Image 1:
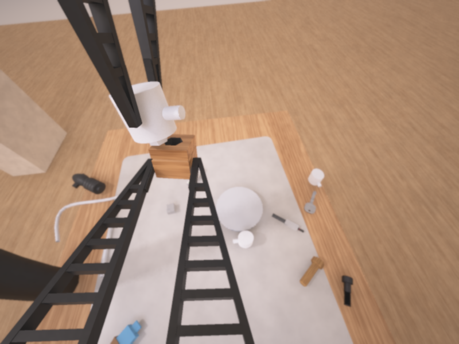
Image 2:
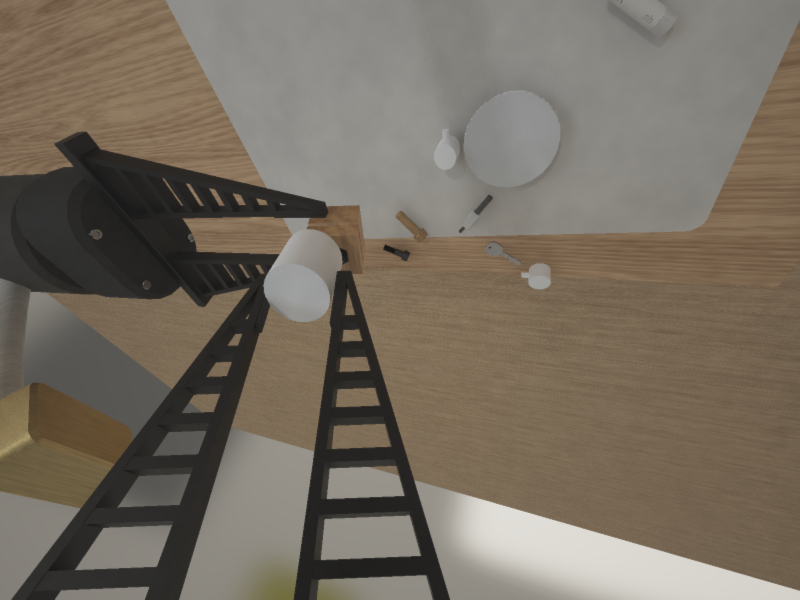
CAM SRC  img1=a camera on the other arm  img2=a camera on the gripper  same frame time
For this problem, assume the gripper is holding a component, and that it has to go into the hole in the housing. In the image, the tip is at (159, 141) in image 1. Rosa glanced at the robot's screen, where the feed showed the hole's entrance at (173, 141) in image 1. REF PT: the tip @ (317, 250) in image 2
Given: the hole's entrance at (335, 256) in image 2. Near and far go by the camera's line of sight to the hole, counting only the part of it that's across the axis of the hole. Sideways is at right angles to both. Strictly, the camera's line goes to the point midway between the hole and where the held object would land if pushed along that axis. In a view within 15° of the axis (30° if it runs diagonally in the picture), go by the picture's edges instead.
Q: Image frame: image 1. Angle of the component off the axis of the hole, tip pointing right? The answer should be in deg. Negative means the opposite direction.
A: 11
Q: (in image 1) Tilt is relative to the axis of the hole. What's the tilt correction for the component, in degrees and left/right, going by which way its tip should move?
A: 11° left
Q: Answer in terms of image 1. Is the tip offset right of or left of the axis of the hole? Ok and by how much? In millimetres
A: left, 8.3 mm
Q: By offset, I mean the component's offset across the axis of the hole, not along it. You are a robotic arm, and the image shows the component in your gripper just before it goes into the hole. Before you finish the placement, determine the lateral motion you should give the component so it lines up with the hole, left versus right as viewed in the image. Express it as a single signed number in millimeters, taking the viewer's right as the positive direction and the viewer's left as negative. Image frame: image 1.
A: +8.3 mm
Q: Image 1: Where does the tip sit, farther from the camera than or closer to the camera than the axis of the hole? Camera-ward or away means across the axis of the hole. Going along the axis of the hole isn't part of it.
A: closer
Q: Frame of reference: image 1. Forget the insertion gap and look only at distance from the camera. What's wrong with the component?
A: Too close to the camera.
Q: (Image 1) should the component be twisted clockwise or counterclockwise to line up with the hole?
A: counterclockwise
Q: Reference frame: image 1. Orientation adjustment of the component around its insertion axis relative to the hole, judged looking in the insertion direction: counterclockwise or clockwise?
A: counterclockwise
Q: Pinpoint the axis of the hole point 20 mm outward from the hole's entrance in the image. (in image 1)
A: (167, 110)
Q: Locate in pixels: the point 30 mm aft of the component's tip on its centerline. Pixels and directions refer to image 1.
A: (135, 91)
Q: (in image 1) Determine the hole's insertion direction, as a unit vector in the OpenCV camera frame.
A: [-0.01, 0.80, 0.60]
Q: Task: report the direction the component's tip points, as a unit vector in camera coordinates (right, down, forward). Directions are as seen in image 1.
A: [0.17, 0.76, 0.63]
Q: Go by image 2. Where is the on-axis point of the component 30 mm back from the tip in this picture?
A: (298, 292)
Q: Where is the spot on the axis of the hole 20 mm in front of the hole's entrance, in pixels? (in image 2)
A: (330, 288)
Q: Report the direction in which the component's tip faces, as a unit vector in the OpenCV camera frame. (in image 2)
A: [0.04, -0.63, 0.78]
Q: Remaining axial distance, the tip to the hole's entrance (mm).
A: 3.0 mm
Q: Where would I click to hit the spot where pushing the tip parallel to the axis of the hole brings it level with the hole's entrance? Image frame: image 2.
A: (318, 246)
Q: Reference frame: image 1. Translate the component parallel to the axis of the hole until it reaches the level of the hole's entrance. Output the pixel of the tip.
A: (160, 145)
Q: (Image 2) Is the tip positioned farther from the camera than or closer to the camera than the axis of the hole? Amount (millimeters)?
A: closer, 3.8 mm
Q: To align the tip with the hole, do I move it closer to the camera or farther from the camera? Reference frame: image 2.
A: farther
